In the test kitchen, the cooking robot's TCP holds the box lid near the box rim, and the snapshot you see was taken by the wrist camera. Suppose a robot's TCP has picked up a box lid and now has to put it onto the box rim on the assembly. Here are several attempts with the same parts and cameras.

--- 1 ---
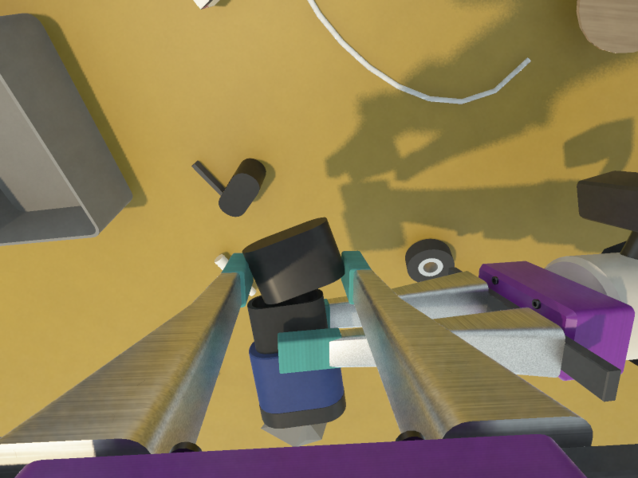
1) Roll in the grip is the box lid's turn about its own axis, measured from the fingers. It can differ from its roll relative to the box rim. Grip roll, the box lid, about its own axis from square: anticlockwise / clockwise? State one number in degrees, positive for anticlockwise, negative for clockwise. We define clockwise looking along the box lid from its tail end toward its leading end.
0

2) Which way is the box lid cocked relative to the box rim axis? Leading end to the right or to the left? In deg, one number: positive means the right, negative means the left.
13

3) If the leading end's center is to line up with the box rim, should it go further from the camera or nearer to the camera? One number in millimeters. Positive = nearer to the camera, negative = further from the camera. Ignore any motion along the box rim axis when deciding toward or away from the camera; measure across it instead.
-5

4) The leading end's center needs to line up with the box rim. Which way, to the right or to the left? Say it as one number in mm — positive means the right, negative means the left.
-11

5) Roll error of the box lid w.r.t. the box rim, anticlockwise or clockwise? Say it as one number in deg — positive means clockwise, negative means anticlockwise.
-2

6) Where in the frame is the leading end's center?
(305, 284)

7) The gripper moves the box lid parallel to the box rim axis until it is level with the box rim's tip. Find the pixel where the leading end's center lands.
(307, 298)

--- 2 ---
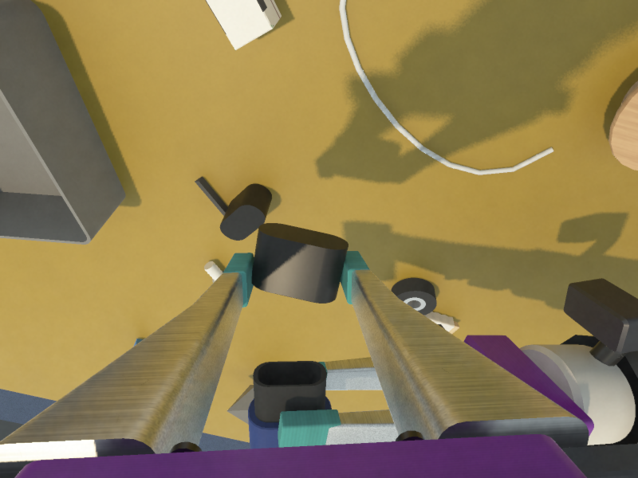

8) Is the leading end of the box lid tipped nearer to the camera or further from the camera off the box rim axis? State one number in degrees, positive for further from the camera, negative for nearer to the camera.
-3

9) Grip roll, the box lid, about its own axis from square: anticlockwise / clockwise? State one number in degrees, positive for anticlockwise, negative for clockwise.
-10

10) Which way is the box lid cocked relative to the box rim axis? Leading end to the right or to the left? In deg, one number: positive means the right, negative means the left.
-10

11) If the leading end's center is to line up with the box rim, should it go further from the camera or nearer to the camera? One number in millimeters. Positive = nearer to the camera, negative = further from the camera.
5

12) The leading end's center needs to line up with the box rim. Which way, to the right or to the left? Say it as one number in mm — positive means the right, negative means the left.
-2

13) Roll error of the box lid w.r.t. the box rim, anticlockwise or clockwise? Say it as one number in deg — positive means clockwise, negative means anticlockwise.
10

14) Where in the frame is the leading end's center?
(294, 287)

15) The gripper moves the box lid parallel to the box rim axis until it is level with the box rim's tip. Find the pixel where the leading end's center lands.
(293, 365)

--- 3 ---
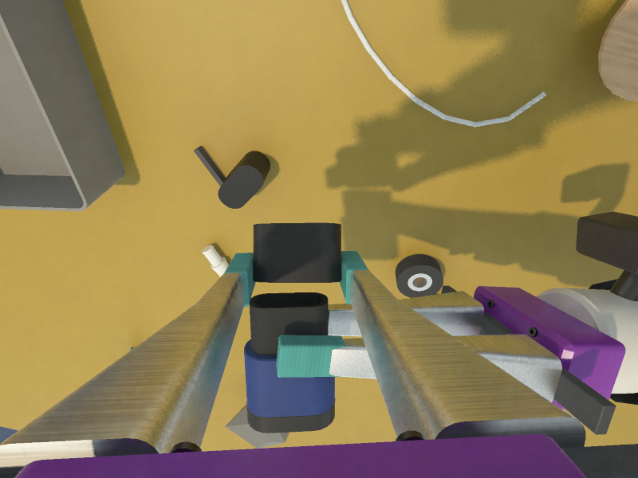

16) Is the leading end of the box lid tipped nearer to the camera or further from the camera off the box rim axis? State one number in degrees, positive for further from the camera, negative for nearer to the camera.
-17

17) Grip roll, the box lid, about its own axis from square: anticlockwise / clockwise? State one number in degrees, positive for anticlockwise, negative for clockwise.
-10

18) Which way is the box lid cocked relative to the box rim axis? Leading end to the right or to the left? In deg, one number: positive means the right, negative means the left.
-1

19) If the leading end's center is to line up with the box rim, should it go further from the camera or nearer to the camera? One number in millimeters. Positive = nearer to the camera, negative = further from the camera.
-1

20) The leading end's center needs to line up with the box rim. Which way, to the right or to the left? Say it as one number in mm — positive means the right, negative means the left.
-4

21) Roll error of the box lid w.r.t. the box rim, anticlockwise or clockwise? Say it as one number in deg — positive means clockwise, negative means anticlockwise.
10

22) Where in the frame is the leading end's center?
(297, 281)

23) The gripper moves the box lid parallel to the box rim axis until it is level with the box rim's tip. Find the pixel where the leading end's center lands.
(297, 300)
